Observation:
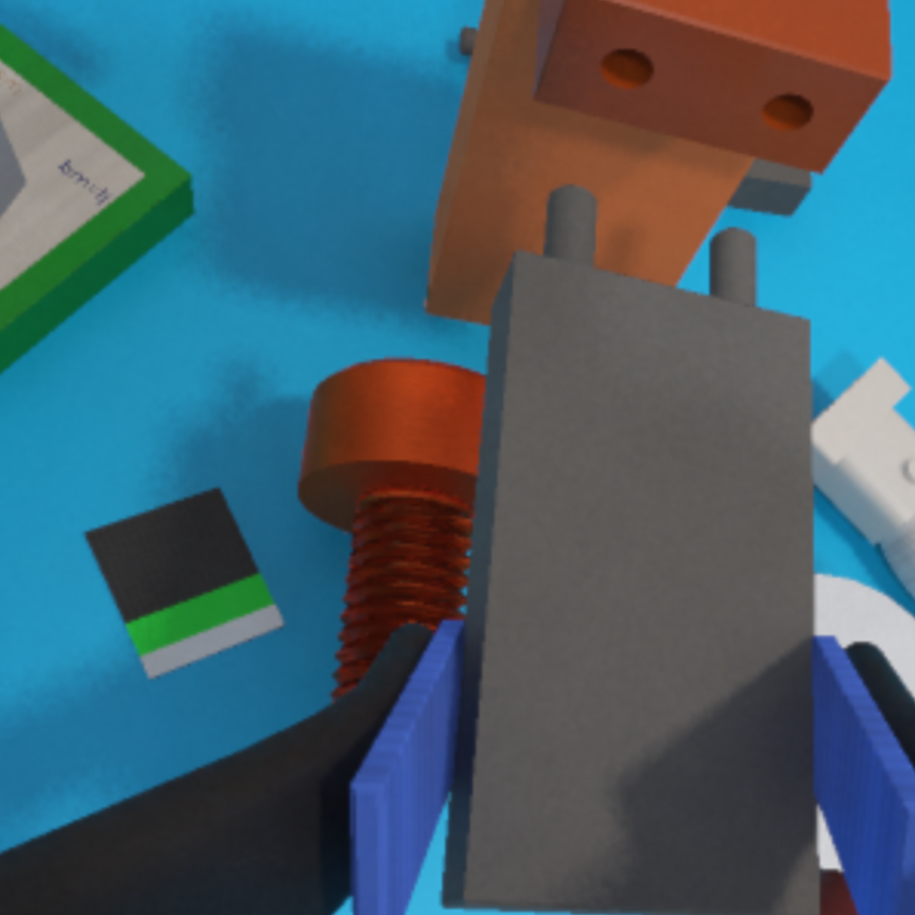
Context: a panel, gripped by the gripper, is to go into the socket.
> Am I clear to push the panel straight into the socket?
No. Turn the panel 2.1 degrees anticlockwise, as seen from its back end. Shift the panel 5.7 mm to the right and 4.8 mm nearer to the camera. Then slide it straight in.
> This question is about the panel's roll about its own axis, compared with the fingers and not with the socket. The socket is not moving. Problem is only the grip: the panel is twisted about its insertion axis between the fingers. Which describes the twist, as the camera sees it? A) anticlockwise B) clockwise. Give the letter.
B
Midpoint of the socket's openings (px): (709, 91)
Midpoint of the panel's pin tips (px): (655, 218)
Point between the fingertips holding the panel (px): (637, 691)
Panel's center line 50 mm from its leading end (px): (640, 644)
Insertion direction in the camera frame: [0.03, -0.95, 0.32]
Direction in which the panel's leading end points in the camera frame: [0.03, -0.95, 0.32]
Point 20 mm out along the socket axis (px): (706, 242)
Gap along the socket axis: 13.6 mm
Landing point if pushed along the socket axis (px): (658, 120)
